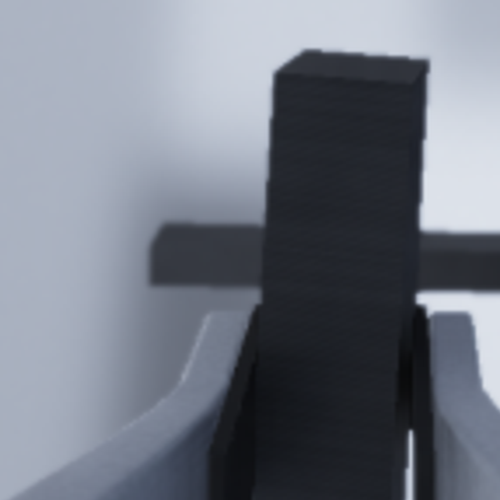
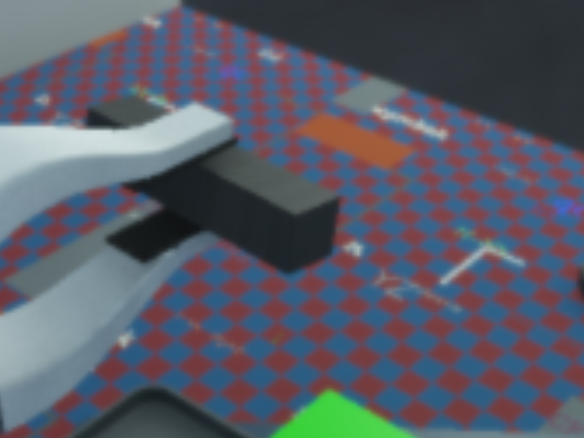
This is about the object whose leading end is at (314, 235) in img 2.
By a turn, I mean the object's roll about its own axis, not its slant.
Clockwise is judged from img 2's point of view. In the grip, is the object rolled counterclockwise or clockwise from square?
Clockwise
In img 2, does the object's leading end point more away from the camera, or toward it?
Toward
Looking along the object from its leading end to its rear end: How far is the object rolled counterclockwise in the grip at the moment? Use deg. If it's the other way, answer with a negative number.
-8
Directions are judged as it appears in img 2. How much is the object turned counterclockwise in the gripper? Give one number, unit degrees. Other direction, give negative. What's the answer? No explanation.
-8
